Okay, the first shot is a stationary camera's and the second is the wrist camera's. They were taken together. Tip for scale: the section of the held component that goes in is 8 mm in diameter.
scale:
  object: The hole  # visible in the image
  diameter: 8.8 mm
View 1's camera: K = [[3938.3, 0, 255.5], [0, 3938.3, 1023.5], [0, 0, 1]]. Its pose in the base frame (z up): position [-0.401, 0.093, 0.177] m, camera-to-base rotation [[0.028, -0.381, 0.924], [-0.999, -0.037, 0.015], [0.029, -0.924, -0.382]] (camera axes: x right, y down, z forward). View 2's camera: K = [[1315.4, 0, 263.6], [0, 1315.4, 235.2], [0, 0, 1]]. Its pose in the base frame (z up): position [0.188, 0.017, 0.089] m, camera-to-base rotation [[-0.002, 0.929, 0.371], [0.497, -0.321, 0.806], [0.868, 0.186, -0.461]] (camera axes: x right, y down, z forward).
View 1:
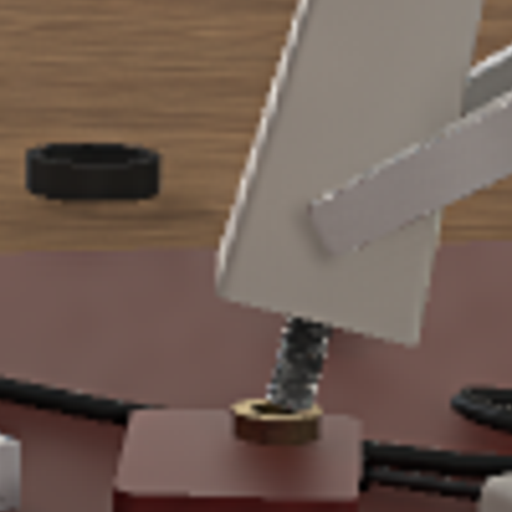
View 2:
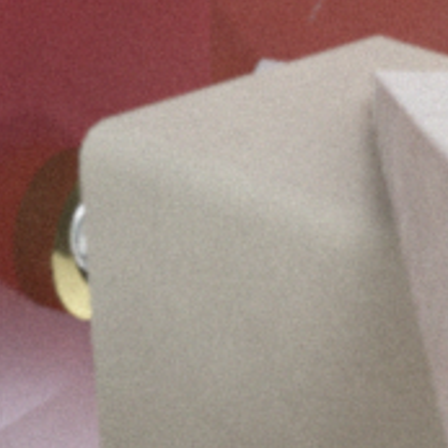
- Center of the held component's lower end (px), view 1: x=288, y=404
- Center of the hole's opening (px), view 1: x=277, y=409
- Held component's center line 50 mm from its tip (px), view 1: x=366, y=102
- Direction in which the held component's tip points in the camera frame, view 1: [-0.24, 0.89, 0.38]
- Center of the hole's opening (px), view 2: x=105, y=237
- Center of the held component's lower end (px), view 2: x=103, y=227
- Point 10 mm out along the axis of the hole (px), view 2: x=202, y=260
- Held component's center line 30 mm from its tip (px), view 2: x=385, y=330
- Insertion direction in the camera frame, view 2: [-0.87, -0.19, 0.46]
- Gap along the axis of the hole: 0.0013 m
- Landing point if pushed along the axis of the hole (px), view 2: x=91, y=225
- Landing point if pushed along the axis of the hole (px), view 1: x=288, y=412
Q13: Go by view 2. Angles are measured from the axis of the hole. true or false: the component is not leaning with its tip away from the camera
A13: false
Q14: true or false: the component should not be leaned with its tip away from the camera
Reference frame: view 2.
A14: true
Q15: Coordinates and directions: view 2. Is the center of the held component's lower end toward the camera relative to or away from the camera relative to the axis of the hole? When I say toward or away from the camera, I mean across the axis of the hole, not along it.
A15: Toward
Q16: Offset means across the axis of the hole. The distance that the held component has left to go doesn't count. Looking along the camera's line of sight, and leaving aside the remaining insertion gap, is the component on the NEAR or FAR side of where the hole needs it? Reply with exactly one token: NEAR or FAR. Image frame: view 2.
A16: NEAR
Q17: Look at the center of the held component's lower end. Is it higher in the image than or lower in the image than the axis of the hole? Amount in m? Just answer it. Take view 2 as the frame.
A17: Higher, 0.0008 m
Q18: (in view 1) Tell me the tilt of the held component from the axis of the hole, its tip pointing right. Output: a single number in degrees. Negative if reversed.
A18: -12
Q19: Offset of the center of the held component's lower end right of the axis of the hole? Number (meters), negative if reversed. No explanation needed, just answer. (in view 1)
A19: 0.0019
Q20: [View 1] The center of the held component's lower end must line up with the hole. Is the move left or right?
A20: Left
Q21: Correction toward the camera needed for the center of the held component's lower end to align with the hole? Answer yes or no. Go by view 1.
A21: No
